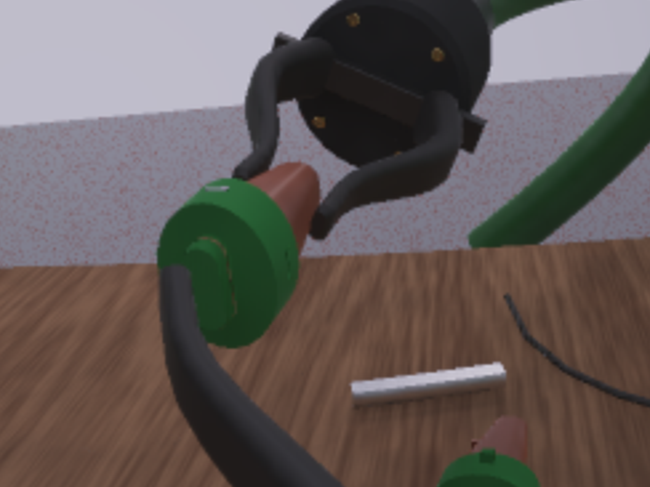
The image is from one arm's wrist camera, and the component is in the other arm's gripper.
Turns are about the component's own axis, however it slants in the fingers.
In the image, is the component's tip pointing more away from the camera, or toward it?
Toward
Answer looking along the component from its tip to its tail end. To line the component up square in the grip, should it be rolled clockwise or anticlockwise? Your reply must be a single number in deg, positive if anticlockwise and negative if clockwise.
-27
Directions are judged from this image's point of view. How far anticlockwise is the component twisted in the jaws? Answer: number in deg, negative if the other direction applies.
27
